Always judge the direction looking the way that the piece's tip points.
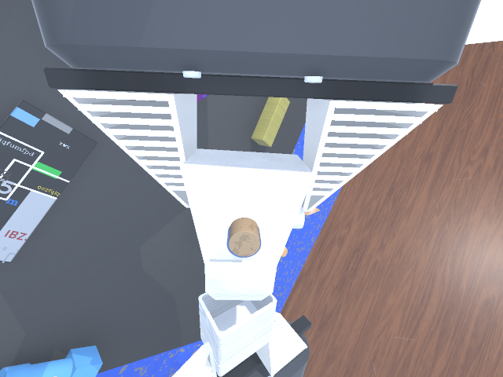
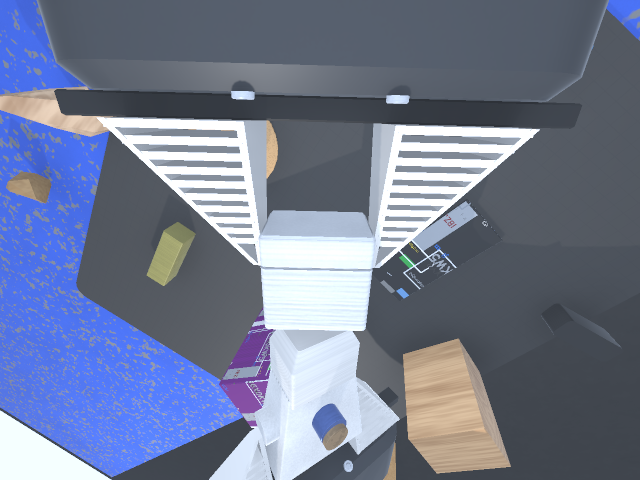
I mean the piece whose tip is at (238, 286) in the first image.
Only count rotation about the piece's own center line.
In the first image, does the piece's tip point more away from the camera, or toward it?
away
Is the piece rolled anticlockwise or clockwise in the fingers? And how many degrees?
anticlockwise, 3°
